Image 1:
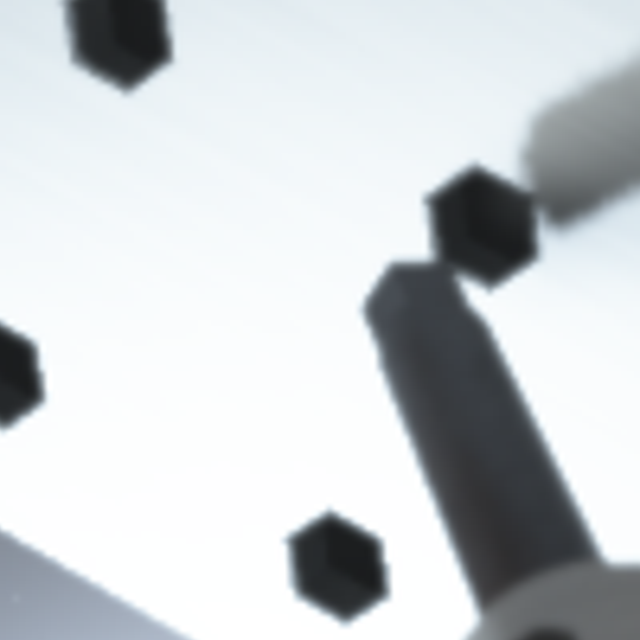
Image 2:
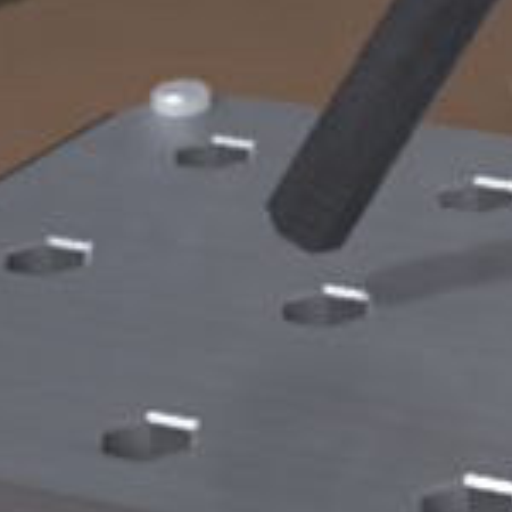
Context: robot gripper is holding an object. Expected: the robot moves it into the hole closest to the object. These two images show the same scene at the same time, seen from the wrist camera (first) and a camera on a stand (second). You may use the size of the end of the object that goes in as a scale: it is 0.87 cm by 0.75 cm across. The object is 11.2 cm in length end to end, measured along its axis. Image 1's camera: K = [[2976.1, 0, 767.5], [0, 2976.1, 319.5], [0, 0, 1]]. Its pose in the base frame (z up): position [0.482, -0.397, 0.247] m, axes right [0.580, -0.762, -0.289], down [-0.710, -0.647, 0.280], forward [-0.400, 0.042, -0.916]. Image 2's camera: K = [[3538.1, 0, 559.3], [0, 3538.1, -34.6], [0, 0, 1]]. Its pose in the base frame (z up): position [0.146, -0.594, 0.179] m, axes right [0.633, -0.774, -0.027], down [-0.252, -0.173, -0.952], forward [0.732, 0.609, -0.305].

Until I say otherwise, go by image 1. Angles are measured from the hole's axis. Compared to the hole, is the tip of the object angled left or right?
Left.
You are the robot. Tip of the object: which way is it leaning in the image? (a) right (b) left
b
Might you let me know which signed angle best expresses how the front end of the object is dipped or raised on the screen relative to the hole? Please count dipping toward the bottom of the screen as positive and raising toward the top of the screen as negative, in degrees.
-4°
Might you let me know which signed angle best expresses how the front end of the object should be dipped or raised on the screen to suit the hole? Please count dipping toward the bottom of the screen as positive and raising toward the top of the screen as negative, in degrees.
+4°
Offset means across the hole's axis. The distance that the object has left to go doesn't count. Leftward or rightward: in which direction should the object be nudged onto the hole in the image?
Rightward
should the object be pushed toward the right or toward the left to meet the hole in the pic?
toward the right
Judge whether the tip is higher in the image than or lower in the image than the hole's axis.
lower
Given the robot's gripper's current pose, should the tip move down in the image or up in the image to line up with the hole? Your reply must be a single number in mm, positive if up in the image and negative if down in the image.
4
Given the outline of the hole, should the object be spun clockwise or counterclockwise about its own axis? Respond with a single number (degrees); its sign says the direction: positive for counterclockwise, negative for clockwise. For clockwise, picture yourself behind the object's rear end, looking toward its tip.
-20
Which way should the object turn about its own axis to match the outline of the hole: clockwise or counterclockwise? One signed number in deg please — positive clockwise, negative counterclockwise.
20
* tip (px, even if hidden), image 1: (415, 304)
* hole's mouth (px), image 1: (482, 227)
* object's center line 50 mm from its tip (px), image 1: (543, 591)
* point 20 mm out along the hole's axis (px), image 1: (376, 298)
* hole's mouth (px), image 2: (324, 306)
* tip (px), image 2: (300, 231)
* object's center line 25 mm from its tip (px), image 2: (424, 31)
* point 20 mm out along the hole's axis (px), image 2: (315, 118)
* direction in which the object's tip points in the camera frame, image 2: [-0.50, 0.79, 0.35]
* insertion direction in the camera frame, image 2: [0.03, 0.95, 0.30]
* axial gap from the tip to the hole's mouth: 10 mm
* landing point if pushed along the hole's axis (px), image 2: (305, 321)
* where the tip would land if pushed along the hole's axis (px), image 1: (464, 270)
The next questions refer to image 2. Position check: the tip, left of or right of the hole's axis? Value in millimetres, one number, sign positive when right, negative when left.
-2
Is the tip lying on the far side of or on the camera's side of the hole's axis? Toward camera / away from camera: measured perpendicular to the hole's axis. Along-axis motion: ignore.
camera's side
